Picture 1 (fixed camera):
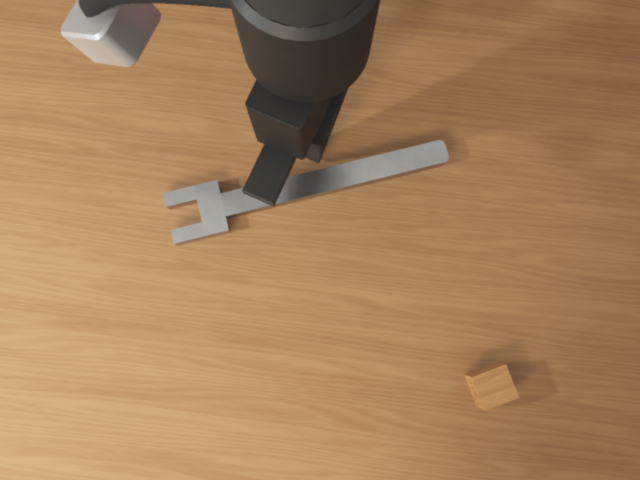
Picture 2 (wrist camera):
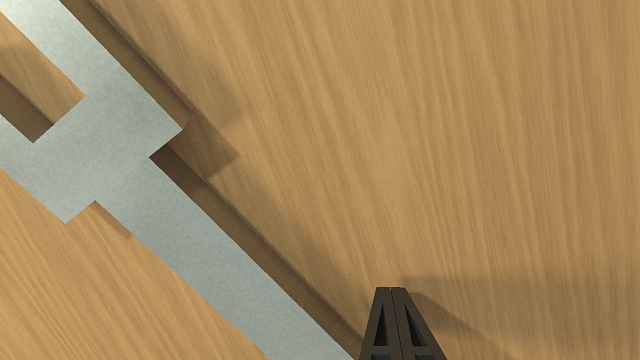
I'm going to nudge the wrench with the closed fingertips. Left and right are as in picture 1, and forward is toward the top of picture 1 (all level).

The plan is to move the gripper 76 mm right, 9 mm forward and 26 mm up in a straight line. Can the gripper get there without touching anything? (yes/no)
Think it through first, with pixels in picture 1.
Path of the gripper's tip: (310, 154) to (421, 129)
Height above the table: 5 mm to 31 mm
Nothing is in the way.
Answer: yes
